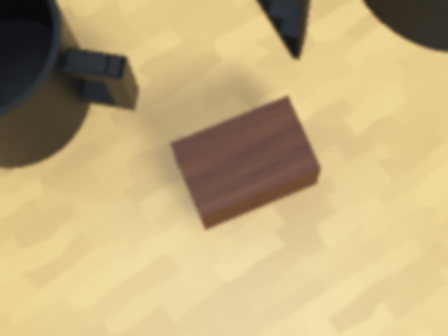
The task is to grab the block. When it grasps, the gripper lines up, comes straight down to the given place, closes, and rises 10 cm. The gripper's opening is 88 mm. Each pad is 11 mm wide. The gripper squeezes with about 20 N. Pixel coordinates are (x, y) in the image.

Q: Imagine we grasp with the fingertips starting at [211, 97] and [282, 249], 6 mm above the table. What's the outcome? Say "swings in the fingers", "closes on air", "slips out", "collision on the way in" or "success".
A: success
